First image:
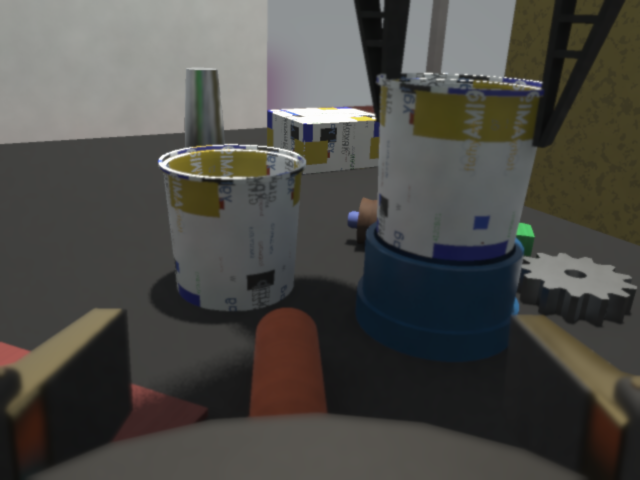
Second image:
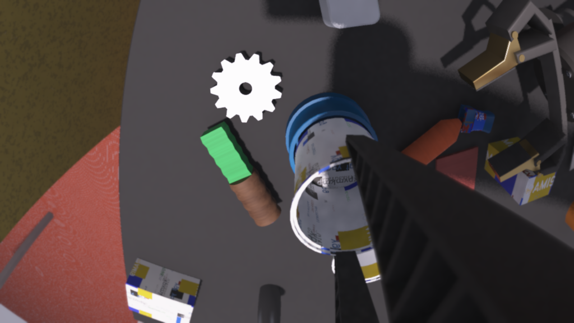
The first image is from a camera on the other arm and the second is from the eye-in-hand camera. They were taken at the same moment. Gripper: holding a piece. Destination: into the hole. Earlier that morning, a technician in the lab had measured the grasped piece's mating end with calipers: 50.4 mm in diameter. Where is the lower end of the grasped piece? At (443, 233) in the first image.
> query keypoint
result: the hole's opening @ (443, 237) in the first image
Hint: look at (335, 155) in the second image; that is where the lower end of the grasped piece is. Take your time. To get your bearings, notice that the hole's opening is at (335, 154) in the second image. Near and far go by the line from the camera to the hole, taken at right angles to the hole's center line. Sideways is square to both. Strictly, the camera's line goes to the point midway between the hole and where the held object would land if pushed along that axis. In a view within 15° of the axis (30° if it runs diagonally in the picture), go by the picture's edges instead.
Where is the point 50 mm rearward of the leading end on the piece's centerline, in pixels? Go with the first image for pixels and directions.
(461, 96)

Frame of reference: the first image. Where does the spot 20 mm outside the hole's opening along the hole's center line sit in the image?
(449, 186)

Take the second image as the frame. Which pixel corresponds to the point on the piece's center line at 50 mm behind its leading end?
(352, 206)

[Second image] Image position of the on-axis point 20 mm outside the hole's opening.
(340, 171)

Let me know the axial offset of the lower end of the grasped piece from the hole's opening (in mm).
2 mm

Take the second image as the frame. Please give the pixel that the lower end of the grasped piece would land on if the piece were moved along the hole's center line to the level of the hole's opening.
(335, 154)

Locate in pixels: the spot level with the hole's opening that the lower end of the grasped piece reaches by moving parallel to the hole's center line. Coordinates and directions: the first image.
(443, 237)

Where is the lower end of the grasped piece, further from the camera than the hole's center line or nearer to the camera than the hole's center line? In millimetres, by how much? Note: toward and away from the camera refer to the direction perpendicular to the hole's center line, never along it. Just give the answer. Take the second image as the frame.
0 mm
